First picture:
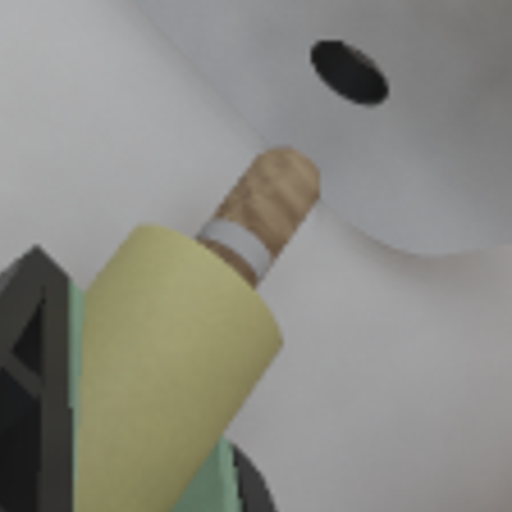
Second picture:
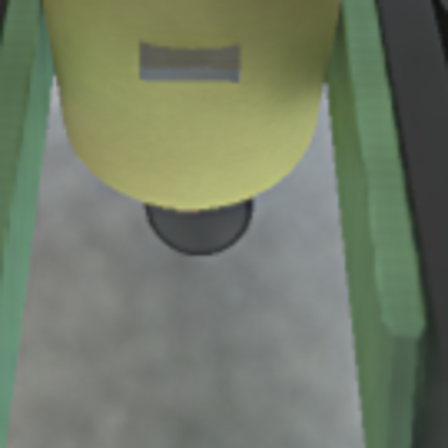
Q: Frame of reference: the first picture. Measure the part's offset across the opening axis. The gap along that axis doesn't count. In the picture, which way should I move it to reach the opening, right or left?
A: left

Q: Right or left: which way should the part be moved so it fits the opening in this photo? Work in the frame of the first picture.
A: left

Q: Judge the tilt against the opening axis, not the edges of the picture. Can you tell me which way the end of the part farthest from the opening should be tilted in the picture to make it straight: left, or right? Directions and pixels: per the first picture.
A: Left

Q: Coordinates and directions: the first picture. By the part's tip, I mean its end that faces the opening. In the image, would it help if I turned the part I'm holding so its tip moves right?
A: Yes

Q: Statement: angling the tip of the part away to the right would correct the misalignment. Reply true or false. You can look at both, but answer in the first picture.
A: true

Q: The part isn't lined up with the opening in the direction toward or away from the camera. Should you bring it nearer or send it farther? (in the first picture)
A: Farther

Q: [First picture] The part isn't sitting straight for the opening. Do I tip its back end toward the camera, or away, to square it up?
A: Away

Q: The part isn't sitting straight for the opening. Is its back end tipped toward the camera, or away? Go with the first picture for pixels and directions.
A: Toward
